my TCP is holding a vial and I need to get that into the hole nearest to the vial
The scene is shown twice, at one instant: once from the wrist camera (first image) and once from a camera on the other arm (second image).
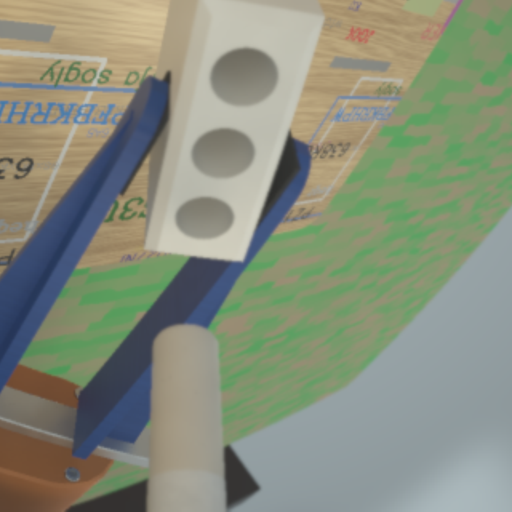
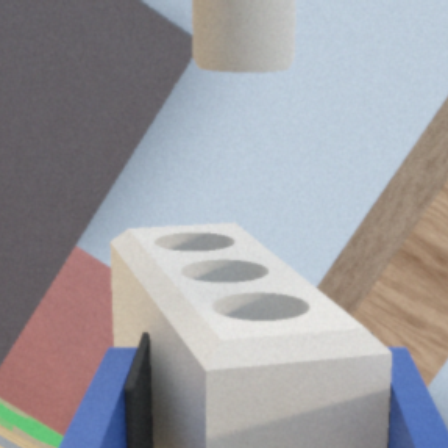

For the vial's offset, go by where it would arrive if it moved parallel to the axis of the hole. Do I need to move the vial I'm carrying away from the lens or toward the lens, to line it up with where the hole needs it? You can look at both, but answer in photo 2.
I need to move it away from the lens.

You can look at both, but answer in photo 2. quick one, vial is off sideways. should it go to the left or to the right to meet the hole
to the right

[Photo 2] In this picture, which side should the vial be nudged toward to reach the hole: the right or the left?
It should be nudged toward the right.
